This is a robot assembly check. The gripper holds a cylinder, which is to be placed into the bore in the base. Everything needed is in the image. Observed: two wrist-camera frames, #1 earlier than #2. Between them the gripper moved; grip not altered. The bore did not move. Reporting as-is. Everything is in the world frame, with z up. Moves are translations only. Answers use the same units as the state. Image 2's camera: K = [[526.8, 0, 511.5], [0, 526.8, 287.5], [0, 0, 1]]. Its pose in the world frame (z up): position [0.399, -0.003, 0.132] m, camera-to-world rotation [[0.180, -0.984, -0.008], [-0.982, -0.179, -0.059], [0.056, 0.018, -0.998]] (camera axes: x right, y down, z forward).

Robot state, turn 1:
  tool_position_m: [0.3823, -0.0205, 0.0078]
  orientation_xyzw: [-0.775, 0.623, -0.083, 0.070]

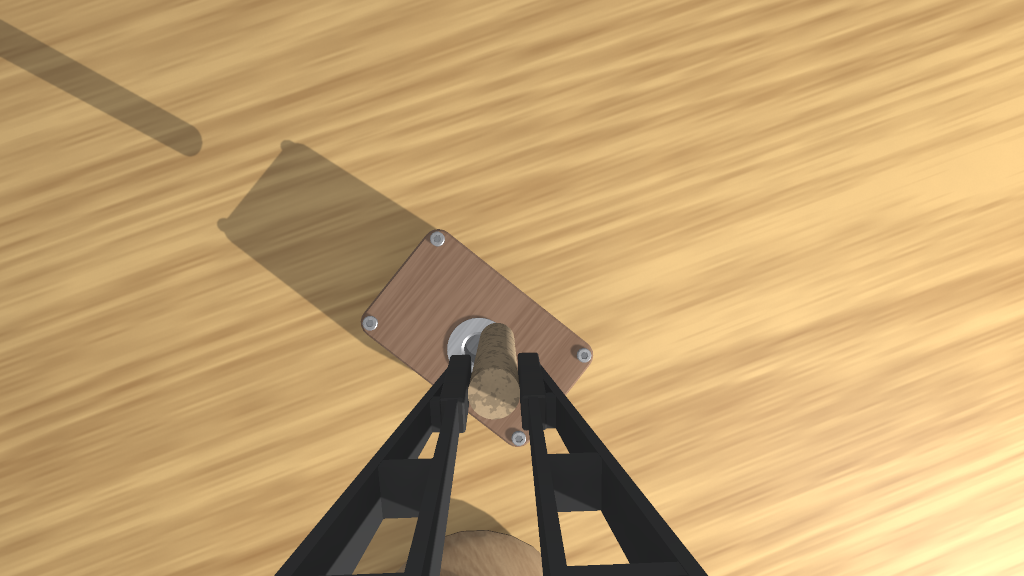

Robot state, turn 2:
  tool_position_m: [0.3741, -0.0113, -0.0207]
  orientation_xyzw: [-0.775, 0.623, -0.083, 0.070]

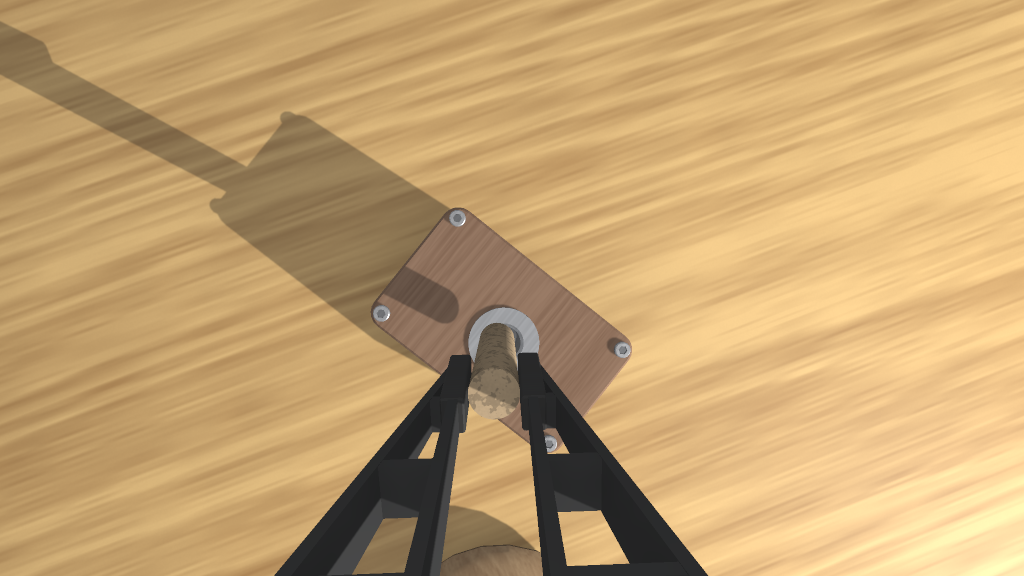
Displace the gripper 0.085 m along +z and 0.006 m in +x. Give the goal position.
[0.3801, -0.0113, 0.0643]
